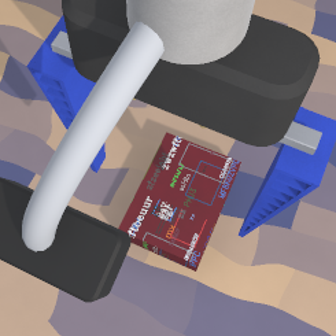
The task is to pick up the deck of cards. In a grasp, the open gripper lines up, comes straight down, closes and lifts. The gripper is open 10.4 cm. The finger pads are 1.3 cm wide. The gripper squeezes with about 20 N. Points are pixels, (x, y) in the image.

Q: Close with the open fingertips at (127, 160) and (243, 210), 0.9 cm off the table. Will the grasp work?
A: Yes.
